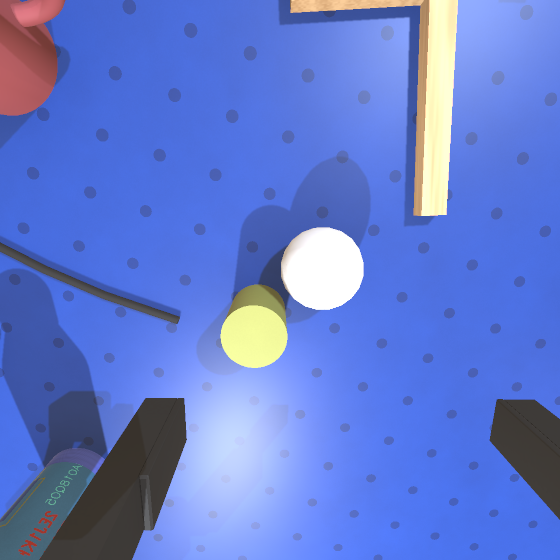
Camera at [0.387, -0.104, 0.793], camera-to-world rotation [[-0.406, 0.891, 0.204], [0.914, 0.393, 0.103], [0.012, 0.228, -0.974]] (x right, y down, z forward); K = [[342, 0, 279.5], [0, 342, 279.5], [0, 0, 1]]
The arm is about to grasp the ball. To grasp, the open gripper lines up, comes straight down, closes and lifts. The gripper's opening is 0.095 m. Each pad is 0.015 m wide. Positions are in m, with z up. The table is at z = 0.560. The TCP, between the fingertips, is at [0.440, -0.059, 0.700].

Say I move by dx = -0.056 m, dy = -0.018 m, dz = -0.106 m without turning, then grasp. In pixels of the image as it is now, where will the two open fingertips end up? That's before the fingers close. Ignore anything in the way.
[238, 212] and [404, 214]

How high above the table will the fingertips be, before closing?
0.034 m

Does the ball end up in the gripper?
No.
